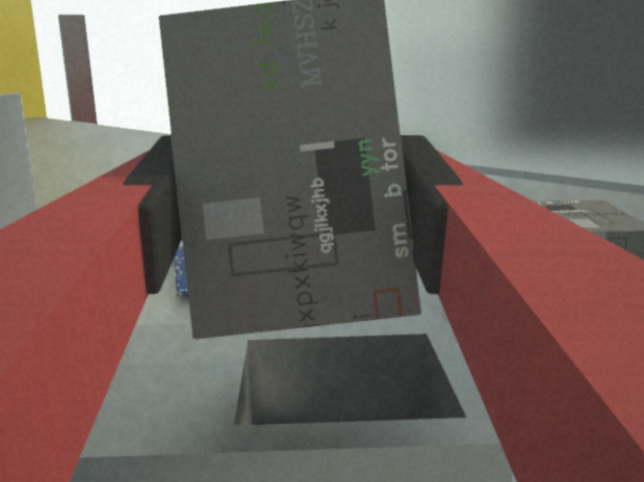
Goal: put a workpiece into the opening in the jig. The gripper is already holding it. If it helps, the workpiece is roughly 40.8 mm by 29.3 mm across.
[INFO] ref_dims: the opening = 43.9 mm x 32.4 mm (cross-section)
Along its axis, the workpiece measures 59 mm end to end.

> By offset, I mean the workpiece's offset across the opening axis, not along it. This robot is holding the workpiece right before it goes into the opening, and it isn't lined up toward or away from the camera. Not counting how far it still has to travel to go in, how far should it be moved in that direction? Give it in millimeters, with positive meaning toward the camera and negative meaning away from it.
-4 mm

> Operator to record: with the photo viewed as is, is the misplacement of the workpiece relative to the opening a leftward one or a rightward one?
Leftward

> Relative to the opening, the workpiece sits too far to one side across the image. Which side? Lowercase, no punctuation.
left

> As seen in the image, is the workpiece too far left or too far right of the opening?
Too far left

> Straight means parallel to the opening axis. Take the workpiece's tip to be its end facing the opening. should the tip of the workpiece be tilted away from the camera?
yes

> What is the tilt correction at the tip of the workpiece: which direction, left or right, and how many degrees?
Left, 4.8°

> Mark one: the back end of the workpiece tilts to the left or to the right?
left

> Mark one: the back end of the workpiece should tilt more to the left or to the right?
right
